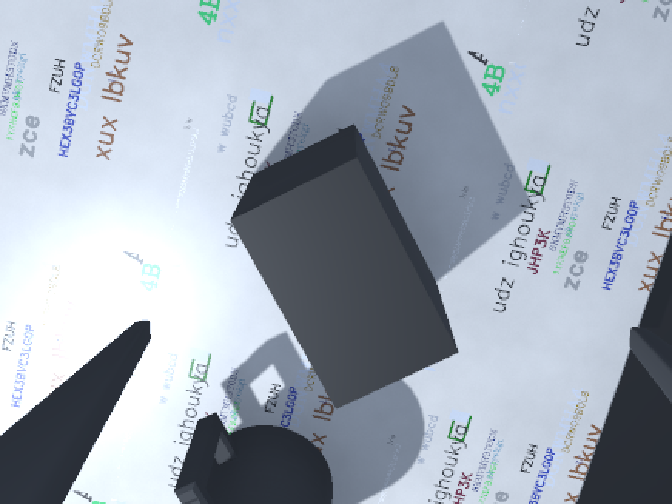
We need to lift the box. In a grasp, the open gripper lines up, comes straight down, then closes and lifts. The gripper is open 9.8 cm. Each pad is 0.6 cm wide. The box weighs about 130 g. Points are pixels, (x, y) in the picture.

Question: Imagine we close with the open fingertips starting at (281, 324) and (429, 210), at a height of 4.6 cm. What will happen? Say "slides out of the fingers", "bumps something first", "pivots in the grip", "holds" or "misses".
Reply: holds
